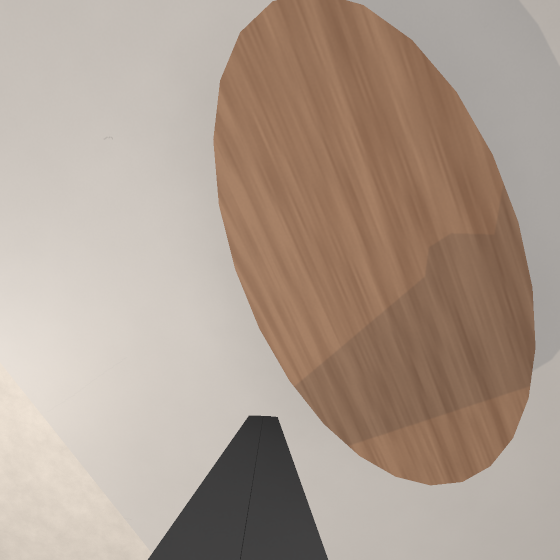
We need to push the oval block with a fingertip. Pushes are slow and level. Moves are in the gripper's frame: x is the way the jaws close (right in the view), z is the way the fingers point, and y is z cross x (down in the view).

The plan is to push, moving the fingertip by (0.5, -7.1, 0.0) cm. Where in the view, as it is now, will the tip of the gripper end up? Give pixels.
(280, 261)

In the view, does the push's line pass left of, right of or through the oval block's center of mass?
Left of it

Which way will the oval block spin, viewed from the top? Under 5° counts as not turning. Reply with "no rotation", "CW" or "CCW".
CW
